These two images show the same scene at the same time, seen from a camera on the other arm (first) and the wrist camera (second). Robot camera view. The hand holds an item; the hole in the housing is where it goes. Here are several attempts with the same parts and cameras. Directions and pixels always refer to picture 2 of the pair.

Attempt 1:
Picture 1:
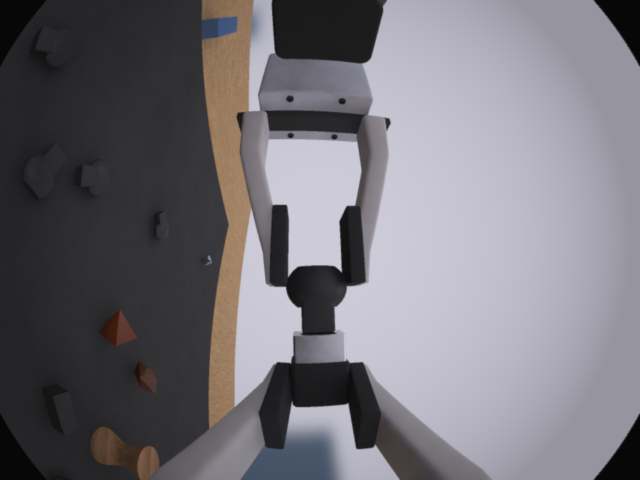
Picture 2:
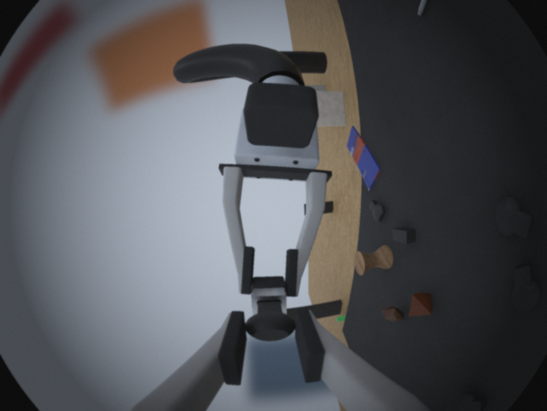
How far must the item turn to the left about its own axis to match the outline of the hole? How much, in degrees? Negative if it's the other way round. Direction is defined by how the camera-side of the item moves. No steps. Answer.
0
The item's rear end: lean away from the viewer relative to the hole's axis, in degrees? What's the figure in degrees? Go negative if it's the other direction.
0
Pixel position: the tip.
(269, 307)
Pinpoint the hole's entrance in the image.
(269, 307)
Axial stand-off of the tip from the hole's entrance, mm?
0.9 mm

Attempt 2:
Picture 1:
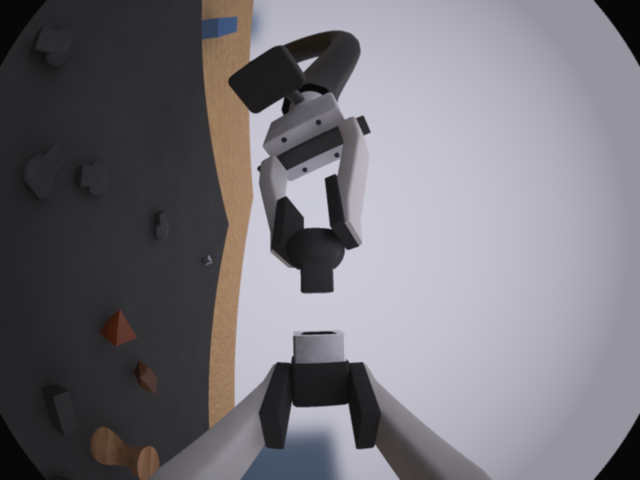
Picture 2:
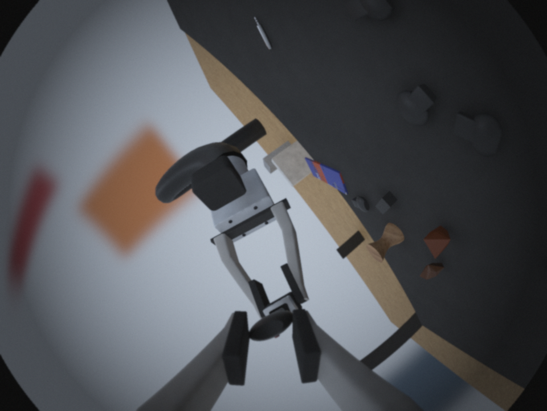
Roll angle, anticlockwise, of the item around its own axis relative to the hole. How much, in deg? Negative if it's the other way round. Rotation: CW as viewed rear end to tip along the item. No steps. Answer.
0
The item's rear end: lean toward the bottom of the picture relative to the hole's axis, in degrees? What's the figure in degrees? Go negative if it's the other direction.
0
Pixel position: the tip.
(276, 318)
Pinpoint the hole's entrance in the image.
(280, 313)
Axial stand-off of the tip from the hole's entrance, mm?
20.6 mm
